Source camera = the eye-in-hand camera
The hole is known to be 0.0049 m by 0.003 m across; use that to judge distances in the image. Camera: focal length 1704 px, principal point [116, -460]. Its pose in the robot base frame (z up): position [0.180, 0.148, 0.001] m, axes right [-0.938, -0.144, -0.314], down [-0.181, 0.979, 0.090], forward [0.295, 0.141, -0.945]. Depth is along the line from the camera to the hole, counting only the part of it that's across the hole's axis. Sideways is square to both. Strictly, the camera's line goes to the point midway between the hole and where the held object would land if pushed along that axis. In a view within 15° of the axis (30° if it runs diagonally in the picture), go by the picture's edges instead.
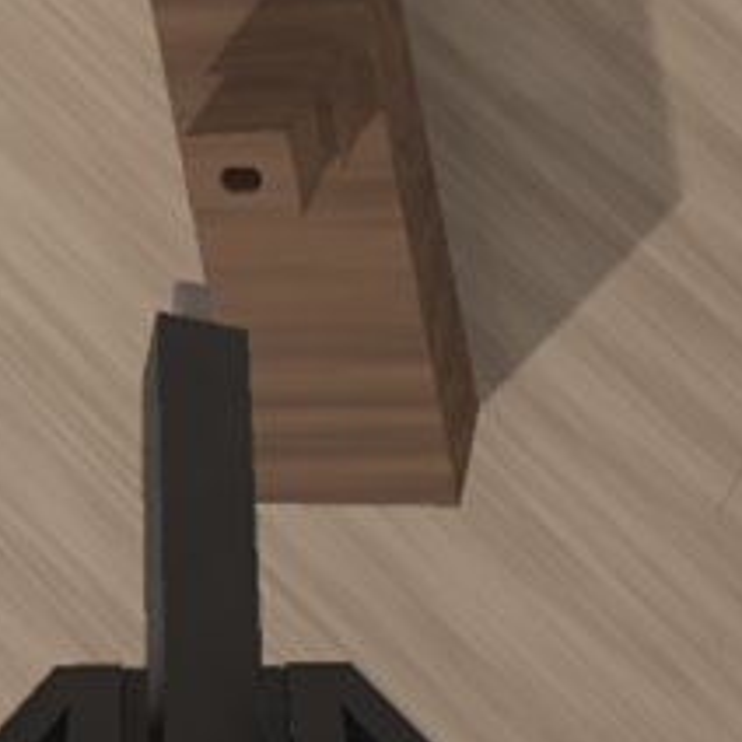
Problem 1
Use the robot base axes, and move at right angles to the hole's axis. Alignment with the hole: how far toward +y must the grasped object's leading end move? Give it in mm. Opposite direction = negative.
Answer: 3.0

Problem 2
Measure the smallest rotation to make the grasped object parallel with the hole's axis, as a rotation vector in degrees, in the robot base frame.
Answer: [-6, 16, 0]

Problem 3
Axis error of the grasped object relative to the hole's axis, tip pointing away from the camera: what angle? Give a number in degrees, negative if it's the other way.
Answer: 10

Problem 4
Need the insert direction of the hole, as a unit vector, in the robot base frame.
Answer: [0.00, 0.00, -1.00]

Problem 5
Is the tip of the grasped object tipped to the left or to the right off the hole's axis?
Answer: Left

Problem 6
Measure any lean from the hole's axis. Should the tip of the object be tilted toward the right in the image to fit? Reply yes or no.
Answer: yes

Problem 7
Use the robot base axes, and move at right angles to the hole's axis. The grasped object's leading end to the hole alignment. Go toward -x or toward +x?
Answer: +x

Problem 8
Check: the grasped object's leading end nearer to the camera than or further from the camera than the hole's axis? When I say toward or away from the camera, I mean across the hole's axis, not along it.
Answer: Nearer

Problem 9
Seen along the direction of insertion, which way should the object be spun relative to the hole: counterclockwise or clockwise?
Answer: It should be spun counterclockwise.

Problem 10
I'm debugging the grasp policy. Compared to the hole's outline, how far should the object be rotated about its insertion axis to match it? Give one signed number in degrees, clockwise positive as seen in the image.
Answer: -23°

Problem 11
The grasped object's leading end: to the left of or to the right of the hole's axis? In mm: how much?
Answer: Right, 1.2 mm

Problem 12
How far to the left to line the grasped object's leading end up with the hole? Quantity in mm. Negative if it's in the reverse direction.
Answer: 1.2
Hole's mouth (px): [241, 179]
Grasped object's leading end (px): [192, 293]
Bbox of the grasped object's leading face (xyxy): [170, 279, 214, 307]
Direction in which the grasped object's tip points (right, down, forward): [0.03, -0.04, 1.00]
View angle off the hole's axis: 29 degrees
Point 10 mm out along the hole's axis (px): [218, 221]
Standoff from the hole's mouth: 29.4 mm
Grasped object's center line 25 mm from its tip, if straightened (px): [109, 448]
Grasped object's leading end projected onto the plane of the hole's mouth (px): [264, 160]
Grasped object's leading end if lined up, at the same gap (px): [166, 315]
